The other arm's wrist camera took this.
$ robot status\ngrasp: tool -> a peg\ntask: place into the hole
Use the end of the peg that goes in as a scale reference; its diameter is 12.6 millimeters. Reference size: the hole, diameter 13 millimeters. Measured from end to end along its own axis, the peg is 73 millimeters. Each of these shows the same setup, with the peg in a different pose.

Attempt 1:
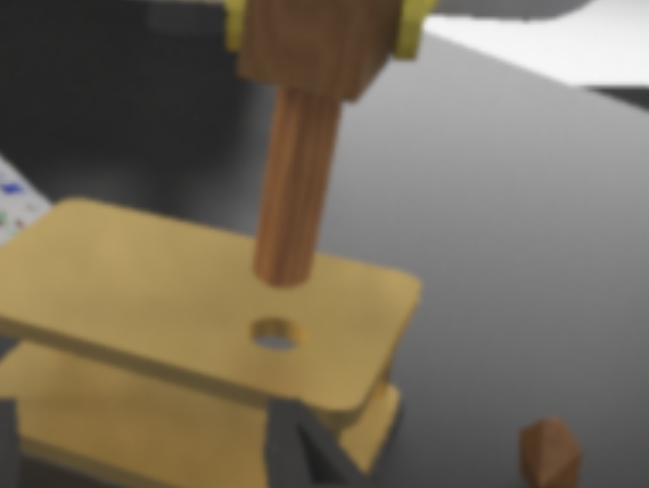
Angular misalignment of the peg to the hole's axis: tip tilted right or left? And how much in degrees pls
2.8° left

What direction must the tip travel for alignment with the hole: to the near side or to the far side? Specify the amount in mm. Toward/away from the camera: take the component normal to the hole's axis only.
4.4 mm to the near side

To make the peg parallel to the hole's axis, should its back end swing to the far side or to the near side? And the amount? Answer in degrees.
4.7° to the far side
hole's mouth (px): x=276, y=333
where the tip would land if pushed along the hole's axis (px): x=275, y=322

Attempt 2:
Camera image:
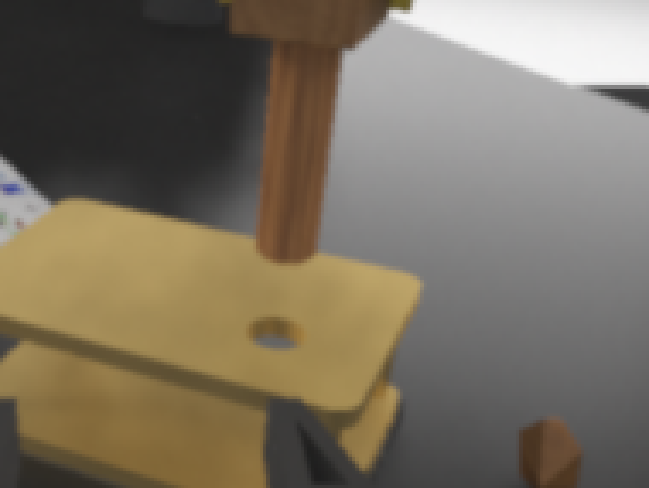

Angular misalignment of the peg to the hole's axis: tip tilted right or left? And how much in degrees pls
0.0°

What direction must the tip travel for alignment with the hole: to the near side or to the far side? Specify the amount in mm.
0.0 mm

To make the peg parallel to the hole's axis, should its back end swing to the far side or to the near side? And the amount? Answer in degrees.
0.0°
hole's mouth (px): x=276, y=333
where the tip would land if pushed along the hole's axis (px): x=276, y=333

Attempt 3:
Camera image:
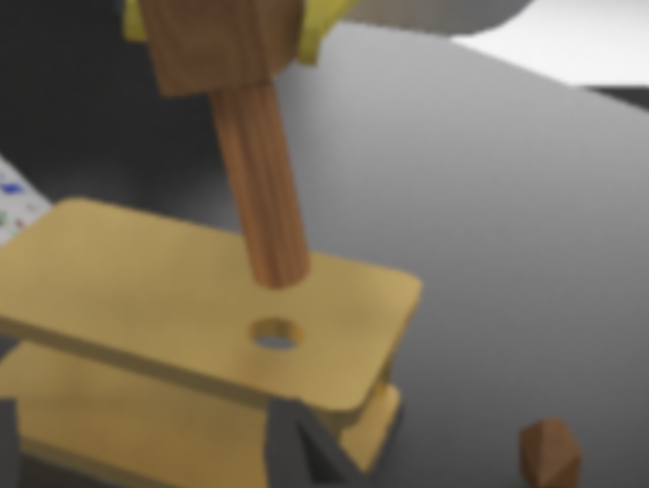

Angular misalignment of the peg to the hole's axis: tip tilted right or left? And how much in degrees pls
16.6° right

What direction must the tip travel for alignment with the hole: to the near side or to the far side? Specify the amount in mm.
4.9 mm to the near side

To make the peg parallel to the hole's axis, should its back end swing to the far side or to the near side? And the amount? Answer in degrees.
0.5° to the near side
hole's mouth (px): x=276, y=333
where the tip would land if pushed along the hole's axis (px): x=278, y=321

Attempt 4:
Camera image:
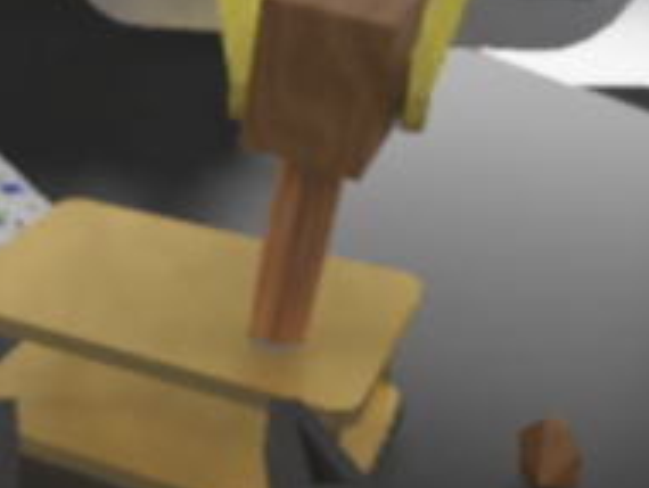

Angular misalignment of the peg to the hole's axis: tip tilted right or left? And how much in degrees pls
4.3° left

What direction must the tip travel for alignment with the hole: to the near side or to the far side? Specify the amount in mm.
3.3 mm to the far side

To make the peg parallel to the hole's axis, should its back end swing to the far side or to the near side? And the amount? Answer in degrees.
7.3° to the far side
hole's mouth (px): x=276, y=333
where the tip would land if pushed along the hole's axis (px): x=275, y=341

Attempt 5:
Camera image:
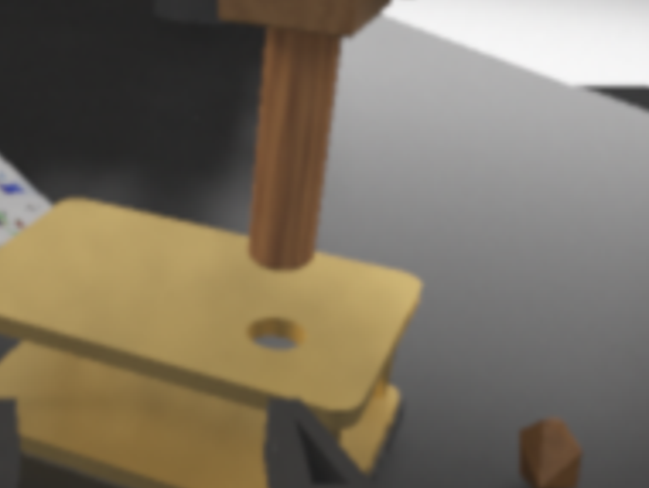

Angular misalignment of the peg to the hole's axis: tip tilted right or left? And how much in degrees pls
0.0°

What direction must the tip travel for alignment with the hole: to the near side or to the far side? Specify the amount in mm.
13.6 mm to the far side

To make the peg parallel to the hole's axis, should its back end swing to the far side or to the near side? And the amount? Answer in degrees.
0.0°
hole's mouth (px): x=276, y=333
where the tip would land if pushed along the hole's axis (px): x=268, y=367

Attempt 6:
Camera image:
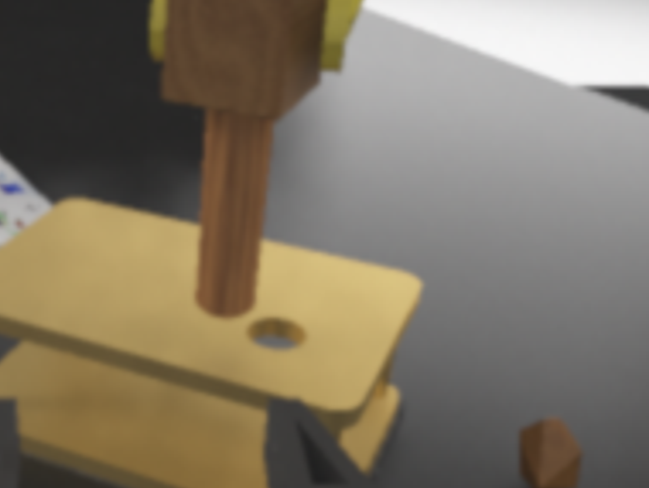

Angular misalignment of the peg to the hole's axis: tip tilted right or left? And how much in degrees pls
0.5° left

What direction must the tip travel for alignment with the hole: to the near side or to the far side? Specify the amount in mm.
4.3 mm to the far side

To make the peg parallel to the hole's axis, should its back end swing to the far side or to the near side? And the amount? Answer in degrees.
0.0°
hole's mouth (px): x=276, y=333
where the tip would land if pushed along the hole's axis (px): x=222, y=339

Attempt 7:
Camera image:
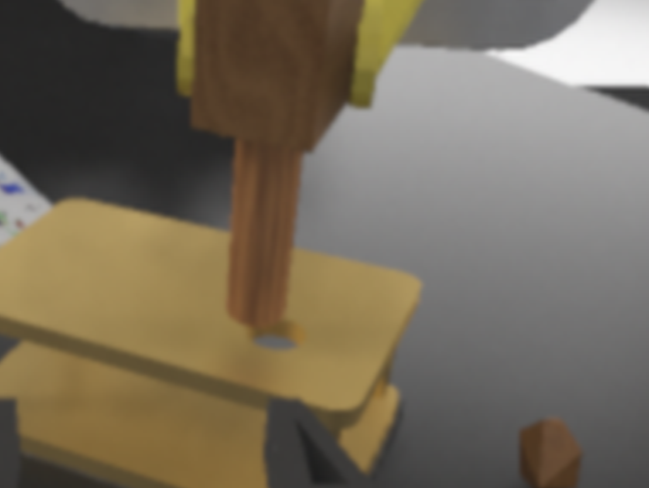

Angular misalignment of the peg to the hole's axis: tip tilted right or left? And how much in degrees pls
0.3° right

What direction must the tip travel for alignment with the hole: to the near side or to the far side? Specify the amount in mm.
3.0 mm to the far side

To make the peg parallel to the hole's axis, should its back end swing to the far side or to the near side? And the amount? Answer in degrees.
7.1° to the far side
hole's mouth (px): x=276, y=333
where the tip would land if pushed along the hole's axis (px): x=252, y=338
